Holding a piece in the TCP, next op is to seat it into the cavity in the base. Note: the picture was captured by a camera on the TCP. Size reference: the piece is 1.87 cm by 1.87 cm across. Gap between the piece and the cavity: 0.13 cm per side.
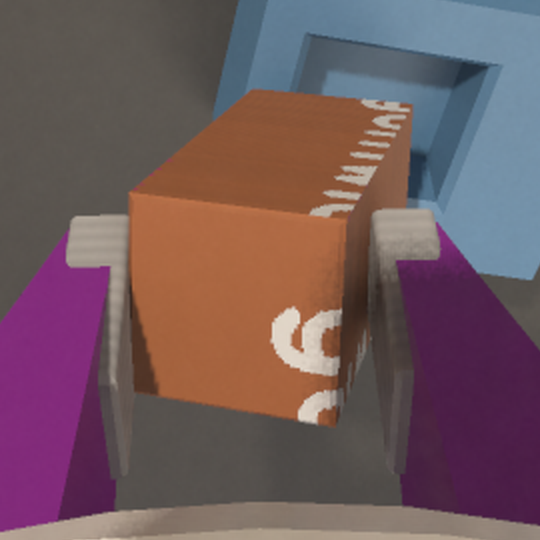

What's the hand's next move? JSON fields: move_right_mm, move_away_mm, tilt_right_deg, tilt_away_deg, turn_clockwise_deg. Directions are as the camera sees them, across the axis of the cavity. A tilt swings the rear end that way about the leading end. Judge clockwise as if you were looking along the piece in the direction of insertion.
{"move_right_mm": 6.5, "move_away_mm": -0.2, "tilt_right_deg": 13, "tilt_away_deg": 24, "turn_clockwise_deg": 13}
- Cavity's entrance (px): (378, 129)
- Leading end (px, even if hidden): (328, 172)
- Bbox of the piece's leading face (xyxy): [252, 91, 409, 253]
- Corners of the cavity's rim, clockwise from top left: (312, 42), (491, 71), (437, 207), (272, 183)
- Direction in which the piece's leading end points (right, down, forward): [0.28, -0.24, 0.93]
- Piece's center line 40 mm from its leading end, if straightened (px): (359, 460)
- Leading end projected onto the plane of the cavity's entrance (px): (324, 137)
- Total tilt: 27 deg
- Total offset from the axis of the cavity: 7 mm
